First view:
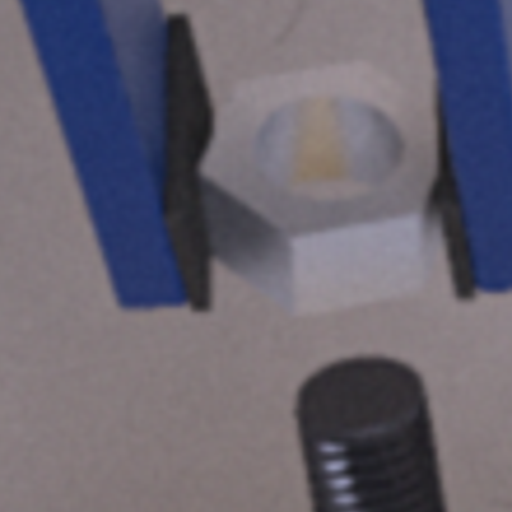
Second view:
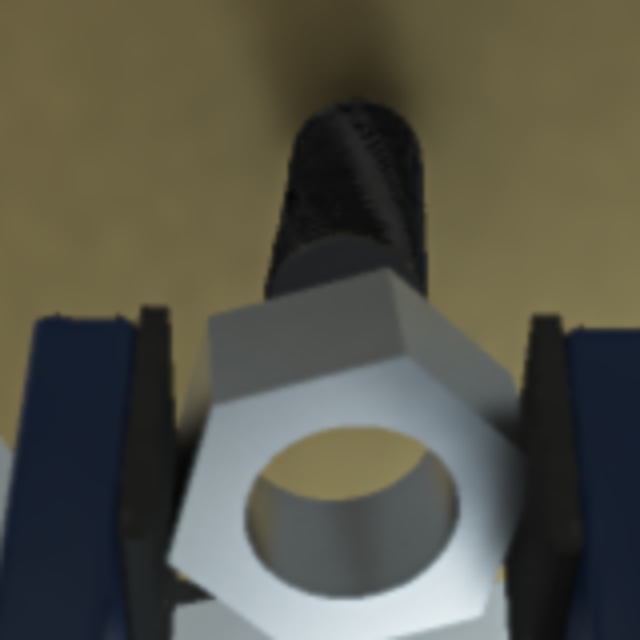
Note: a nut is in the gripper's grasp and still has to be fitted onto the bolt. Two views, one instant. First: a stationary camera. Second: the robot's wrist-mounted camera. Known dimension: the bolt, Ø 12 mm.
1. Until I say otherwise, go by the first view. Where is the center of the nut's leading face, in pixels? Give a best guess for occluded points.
(331, 229)

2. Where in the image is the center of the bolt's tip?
(359, 392)

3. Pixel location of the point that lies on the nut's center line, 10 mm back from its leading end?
(328, 148)

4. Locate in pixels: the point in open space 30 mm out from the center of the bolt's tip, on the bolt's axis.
(311, 118)

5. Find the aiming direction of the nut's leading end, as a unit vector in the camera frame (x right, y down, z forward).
[-0.14, 0.66, 0.74]

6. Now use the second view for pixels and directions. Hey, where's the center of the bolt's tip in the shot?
(344, 315)

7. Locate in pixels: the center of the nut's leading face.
(337, 418)

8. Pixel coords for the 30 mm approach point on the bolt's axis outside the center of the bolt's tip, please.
(330, 497)

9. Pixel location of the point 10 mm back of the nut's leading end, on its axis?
(351, 513)

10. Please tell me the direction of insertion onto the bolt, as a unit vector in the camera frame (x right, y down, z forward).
[0.08, -0.39, 0.92]

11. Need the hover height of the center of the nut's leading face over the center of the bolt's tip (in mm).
18.3 mm

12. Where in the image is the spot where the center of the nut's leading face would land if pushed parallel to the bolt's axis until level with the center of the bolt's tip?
(345, 316)

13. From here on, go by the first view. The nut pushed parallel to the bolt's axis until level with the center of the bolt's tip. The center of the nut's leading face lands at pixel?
(360, 393)

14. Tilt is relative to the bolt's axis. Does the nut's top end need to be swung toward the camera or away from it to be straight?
The top end needs to be swung away from the camera.

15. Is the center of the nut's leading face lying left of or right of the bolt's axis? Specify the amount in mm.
0.0 mm

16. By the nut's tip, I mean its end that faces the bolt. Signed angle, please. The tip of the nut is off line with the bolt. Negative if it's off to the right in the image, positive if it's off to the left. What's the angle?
5°

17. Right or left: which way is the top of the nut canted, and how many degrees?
Right, 5 degrees

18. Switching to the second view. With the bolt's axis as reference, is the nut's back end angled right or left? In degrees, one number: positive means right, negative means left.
+7

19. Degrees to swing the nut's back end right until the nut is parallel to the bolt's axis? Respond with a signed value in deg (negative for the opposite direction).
-7
